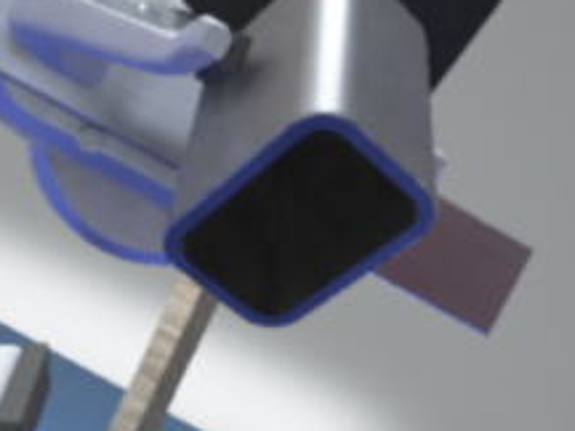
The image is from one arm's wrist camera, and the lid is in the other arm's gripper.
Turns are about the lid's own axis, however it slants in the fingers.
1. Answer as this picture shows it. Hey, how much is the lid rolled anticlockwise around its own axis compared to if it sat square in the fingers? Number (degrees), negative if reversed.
-12
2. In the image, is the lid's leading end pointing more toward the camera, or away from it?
Toward
